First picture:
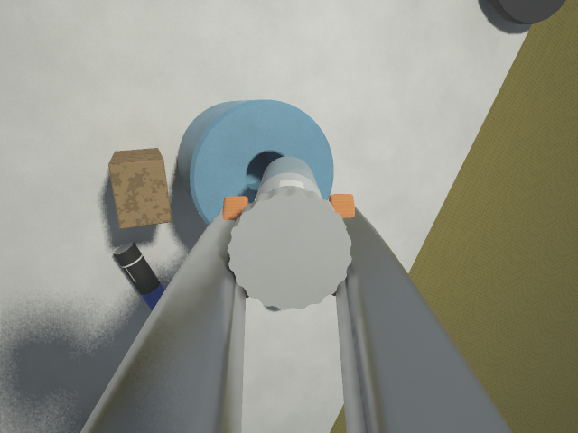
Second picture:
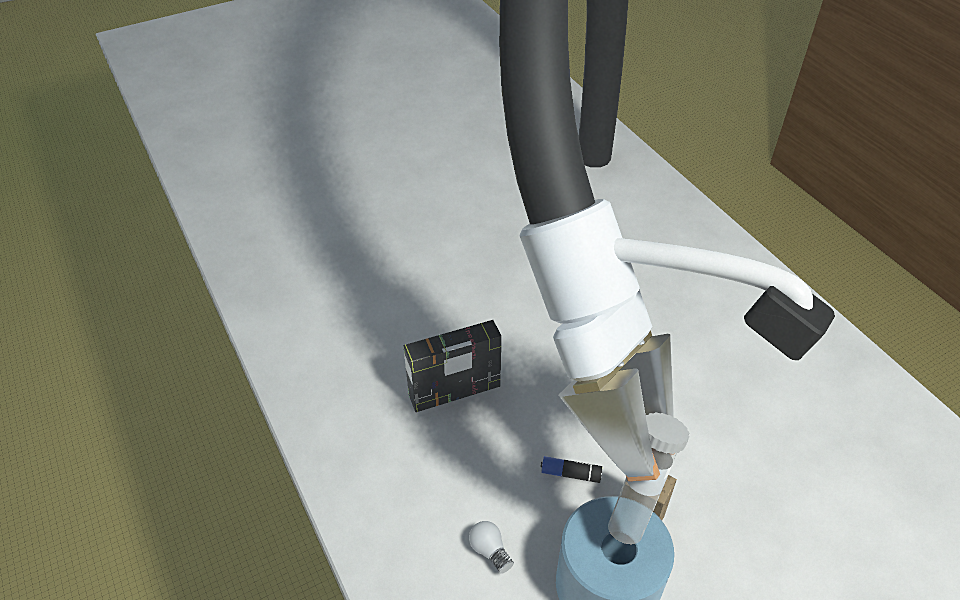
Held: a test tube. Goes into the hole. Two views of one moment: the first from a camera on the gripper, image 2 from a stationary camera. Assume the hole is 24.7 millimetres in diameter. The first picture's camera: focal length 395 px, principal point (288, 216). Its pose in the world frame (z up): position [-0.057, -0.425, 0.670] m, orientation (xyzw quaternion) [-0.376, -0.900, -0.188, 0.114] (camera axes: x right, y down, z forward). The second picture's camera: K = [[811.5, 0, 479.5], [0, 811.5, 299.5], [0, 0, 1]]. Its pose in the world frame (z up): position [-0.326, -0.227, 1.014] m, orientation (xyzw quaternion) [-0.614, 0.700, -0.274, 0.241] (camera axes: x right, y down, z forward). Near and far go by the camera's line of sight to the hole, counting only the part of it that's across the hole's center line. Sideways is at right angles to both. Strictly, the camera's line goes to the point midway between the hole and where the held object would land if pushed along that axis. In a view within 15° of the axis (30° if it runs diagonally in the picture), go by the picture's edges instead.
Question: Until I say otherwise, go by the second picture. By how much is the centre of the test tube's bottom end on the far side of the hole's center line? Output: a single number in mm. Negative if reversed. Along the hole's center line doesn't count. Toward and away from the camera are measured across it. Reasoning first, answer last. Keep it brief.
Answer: The second picture: tip at (624, 531), hole at (619, 547)
The first picture: tip at (288, 182), hole at (269, 175)
Let g be the gap along the axis, d the offset away from the second picture's camera, and s the offset to the right in the second picture
s ≈ 0.7 mm
In the second picture it looks 11.2 mm out along the axis: 0.46 g + 0.89 d = 11.2
In the first picture it looks 9.2 mm out along the axis: 0.34 g - 0.67 d - 0.66 s = 9.2
Solving: g = 26.4 mm, d = -1.0 mm
Final answer: -1.0
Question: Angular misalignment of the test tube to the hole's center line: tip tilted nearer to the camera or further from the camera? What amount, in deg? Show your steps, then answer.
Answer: Tip at (624, 531)
50 mm back along its center line: (646, 477)
If it were straight, that would be at (634, 494)
The difference has a component of 22.1 px further from the camera
At about 1.34 px/mm, that's 22.1 / 1.34 = 16.5 mm
Its rear end leans asin(16.5 / 50) = 19° that way, so its tip points nearer to the camera
Final answer: Nearer, 19 degrees
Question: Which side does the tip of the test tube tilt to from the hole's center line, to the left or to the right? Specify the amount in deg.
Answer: Left, 5 degrees
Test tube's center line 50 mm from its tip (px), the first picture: (288, 209)
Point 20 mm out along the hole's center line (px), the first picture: (281, 181)
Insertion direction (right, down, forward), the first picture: [-0.35, -0.25, 0.90]
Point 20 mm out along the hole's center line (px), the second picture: (622, 534)
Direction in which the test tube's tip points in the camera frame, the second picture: [-0.19, 0.85, 0.50]
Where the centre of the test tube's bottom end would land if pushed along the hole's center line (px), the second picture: (619, 549)
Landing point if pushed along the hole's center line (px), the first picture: (270, 173)
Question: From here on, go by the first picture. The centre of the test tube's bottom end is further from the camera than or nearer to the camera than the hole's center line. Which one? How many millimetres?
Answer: Further, 0.3 mm
